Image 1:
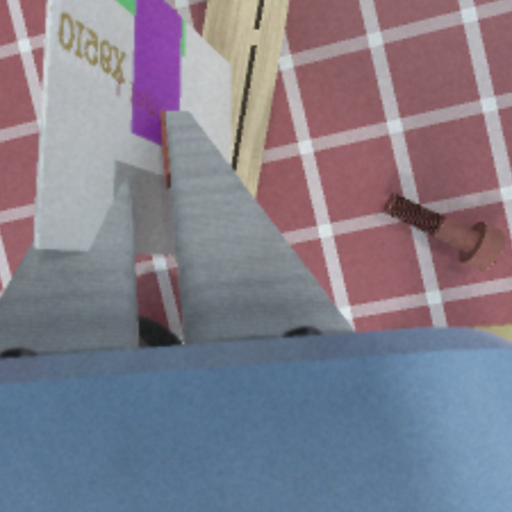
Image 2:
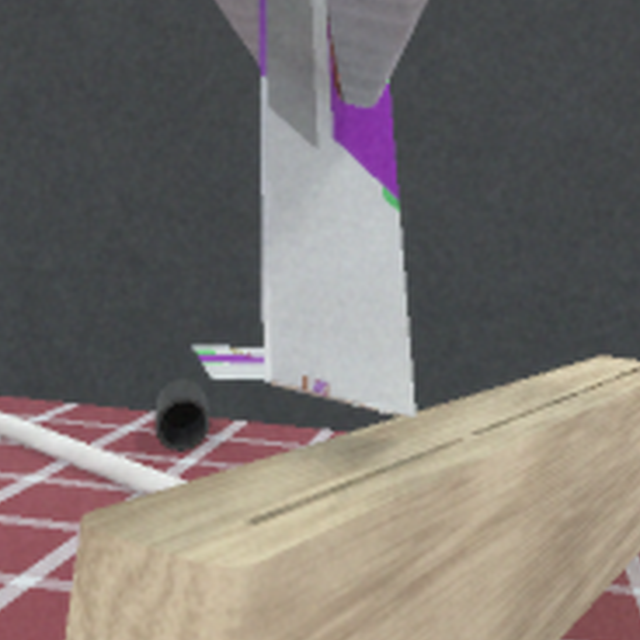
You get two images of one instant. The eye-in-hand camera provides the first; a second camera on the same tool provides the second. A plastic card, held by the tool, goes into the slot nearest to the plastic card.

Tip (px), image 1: (229, 159)
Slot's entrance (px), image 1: (238, 139)
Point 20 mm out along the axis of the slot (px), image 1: (234, 141)
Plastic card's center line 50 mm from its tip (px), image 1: (151, 119)
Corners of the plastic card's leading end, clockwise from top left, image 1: (228, 71), (231, 70), (230, 253), (227, 253)
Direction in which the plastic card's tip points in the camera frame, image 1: [0.41, 0.15, 0.90]
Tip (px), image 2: (355, 404)
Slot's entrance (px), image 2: (376, 473)
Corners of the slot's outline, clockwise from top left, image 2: (247, 520), (455, 438), (464, 440), (259, 523)
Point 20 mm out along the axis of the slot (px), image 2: (389, 323)
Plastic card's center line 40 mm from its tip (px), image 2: (340, 127)
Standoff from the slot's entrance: 9.7 mm
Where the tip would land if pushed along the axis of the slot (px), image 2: (347, 480)
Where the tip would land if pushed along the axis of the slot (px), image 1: (231, 157)

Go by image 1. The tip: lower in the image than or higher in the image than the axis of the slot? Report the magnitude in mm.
Lower, 5.4 mm

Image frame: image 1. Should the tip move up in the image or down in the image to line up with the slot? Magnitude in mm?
Up, 5.4 mm

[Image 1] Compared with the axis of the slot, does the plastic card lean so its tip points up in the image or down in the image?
Down

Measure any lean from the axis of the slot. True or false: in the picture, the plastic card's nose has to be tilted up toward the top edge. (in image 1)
True

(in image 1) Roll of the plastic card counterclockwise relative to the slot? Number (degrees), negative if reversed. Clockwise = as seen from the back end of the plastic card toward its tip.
12

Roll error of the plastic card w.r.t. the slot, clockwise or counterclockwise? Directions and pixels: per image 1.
Counterclockwise

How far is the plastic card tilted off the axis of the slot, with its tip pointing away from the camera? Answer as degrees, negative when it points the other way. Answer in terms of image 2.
-18

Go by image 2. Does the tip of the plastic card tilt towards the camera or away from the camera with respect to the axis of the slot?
Towards
